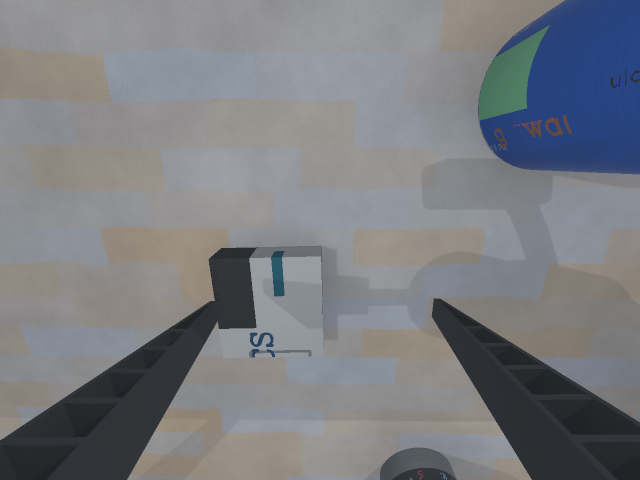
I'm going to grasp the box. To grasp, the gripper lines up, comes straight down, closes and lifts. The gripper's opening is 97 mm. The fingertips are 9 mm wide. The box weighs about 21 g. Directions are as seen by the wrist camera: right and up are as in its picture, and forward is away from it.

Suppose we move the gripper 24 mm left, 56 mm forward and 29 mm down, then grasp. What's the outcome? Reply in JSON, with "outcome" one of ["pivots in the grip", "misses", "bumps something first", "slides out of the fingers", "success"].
{"outcome": "success"}

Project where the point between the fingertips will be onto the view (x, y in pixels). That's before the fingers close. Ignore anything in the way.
[287, 331]
